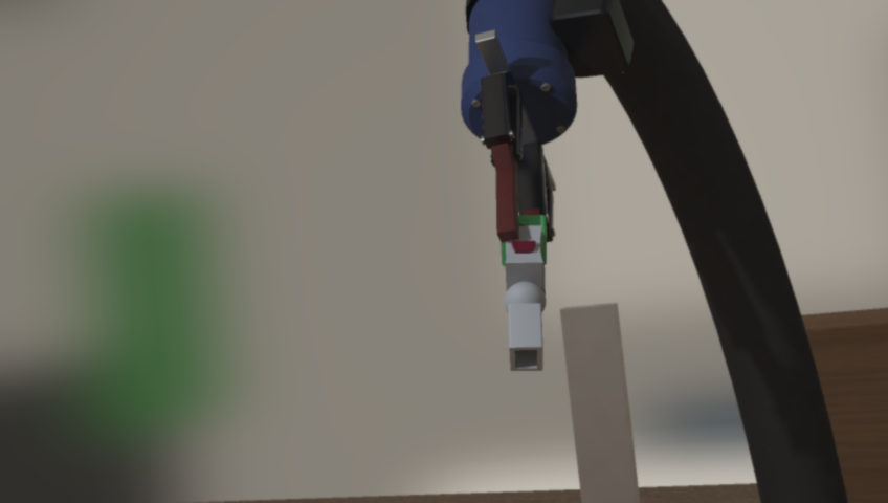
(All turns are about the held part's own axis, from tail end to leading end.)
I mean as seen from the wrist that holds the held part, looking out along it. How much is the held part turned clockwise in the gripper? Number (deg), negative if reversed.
-15
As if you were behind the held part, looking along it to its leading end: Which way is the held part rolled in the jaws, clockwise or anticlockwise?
anticlockwise
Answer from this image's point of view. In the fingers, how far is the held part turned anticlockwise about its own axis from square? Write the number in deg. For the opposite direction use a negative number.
-15
